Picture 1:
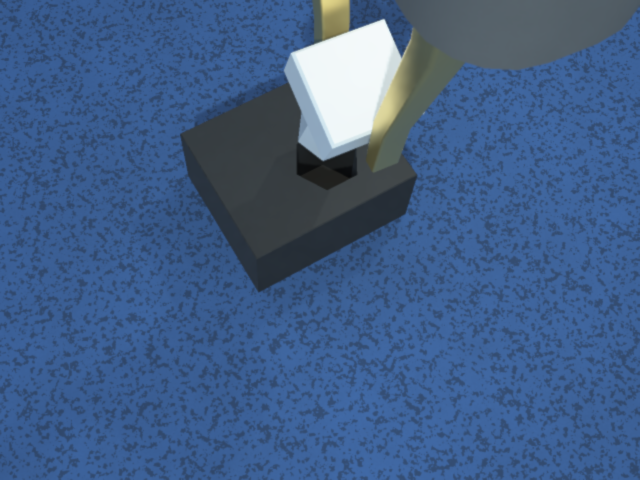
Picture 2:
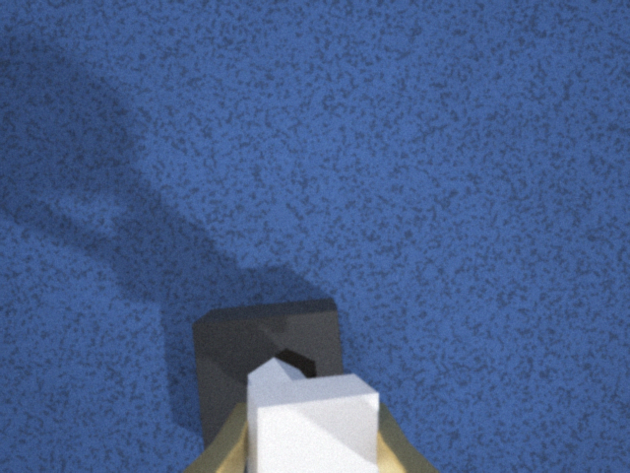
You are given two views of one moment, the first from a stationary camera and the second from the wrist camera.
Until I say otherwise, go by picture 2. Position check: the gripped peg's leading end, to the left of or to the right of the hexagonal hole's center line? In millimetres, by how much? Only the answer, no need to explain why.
left, 5.8 mm

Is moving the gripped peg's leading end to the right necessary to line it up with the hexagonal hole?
yes

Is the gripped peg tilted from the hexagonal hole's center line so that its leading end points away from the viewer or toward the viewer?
away

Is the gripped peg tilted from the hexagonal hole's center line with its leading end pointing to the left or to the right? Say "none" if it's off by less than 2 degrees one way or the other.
left

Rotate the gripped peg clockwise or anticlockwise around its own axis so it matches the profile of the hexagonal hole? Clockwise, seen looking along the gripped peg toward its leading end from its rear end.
anticlockwise
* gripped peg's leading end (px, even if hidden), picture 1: [325, 131]
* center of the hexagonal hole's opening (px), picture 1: [326, 159]
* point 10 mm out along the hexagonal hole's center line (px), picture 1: [328, 146]
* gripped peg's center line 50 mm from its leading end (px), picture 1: [352, 91]
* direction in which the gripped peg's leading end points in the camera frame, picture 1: [-0.16, 0.13, 0.98]
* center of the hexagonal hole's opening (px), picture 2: [288, 380]
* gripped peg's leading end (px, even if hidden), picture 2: [273, 386]
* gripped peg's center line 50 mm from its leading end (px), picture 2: [310, 447]
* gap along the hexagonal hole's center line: 11.5 mm
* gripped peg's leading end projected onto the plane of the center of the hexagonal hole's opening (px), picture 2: [275, 376]
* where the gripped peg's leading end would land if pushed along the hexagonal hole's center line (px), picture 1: [324, 146]

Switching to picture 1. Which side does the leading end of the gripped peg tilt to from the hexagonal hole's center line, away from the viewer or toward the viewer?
away

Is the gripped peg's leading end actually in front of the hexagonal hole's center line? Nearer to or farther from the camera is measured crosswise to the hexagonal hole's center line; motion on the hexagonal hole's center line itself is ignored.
no

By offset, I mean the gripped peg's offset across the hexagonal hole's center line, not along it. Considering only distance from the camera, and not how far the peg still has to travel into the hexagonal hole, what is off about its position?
It is too far from the camera
